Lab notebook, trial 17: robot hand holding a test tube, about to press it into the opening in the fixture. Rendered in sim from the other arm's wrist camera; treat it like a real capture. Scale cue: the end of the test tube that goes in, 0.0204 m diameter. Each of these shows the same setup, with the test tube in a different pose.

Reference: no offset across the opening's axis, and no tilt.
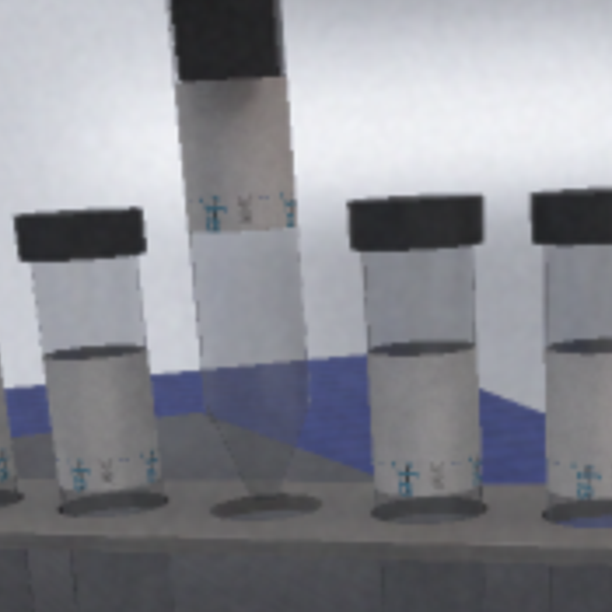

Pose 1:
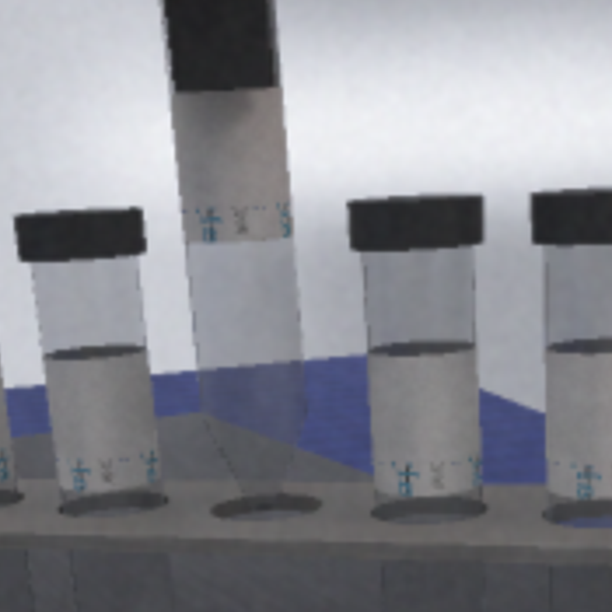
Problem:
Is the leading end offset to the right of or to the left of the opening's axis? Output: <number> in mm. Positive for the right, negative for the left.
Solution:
-1

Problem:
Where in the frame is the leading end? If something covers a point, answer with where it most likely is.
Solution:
(263, 507)

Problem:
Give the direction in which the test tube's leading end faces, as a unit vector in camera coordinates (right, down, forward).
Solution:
[0.05, 0.94, 0.34]

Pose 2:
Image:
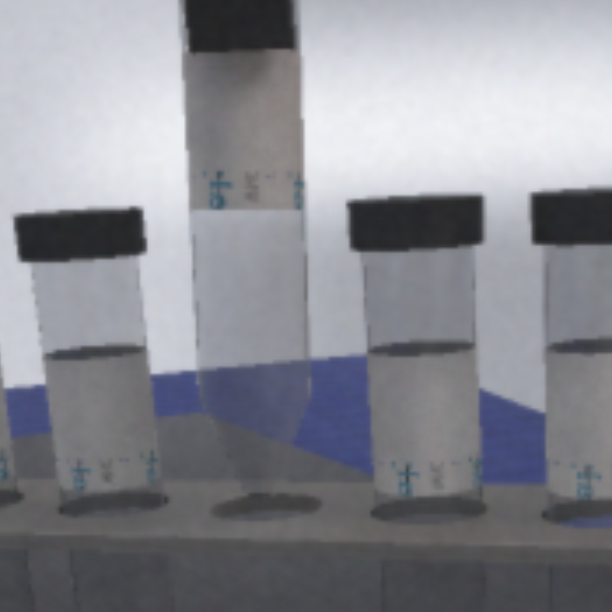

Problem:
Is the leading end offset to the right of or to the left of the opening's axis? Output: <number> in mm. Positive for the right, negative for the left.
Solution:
-1

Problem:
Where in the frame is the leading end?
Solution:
(259, 495)

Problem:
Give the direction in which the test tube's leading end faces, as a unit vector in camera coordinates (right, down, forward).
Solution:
[0.01, 0.95, 0.30]

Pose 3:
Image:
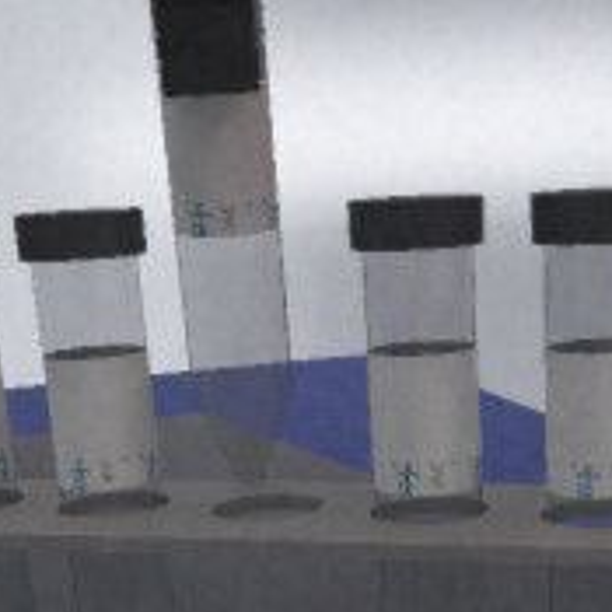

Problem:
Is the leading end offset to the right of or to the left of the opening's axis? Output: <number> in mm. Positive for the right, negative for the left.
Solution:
-3

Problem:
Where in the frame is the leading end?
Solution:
(251, 481)

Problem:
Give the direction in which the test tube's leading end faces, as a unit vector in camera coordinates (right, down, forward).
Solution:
[0.04, 0.90, 0.44]

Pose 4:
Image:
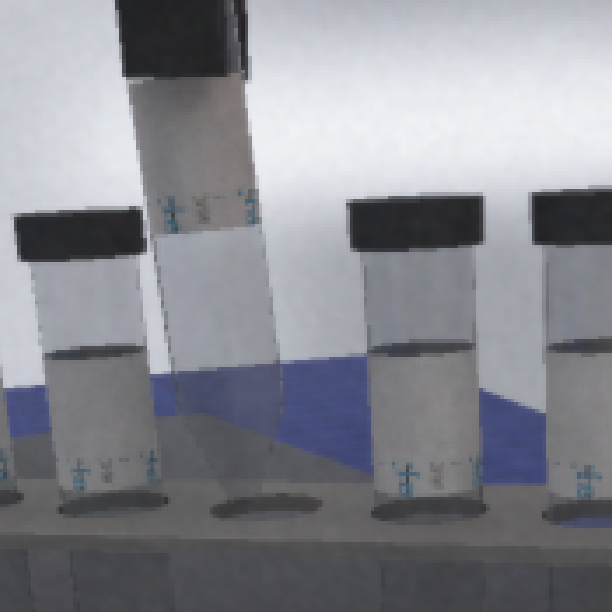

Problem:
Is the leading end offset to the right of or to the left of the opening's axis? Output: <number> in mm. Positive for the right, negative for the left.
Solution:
-4

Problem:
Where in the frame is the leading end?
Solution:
(245, 502)

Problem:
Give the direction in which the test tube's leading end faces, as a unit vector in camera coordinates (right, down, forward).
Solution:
[0.10, 0.94, 0.33]

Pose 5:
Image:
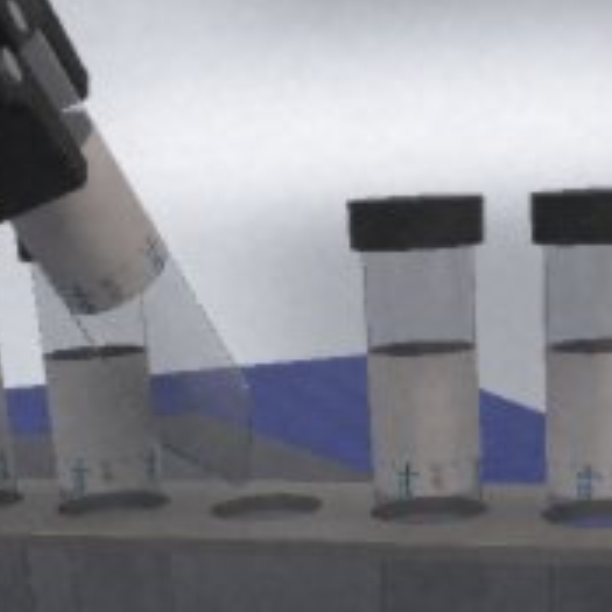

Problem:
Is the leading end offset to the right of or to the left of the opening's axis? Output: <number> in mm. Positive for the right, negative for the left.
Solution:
-4

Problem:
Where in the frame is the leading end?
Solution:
(242, 477)

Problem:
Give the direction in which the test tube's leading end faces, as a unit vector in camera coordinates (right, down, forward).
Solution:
[0.35, 0.60, 0.72]

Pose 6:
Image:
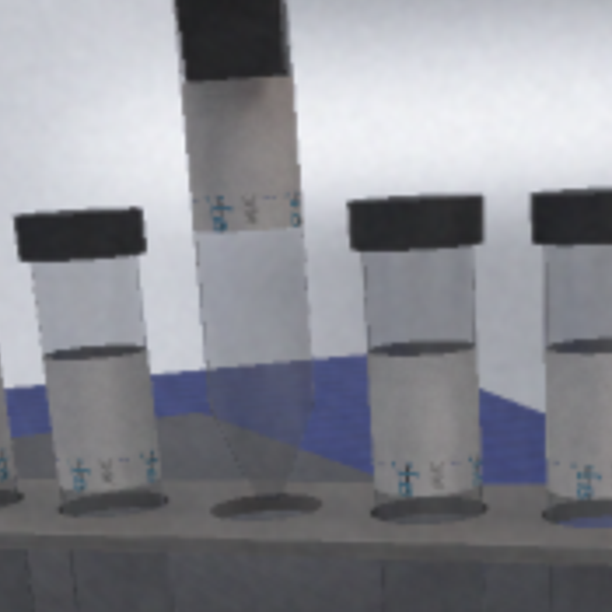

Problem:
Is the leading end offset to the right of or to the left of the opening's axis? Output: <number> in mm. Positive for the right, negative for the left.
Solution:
+1

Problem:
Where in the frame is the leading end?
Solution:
(269, 497)

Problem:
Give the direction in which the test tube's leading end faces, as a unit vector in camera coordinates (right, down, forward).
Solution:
[0.04, 0.94, 0.34]

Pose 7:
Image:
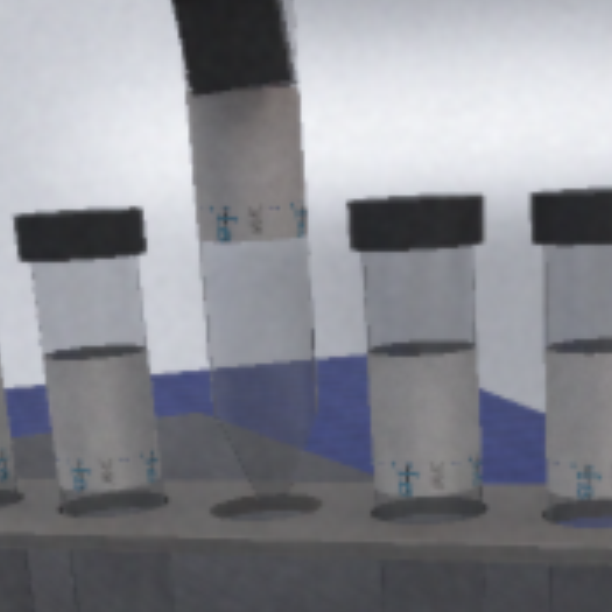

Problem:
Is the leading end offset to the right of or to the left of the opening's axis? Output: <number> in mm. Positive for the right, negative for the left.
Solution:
+1

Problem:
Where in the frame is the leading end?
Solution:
(273, 502)

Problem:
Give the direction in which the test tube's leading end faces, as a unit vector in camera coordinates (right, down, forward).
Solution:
[0.04, 0.93, 0.37]
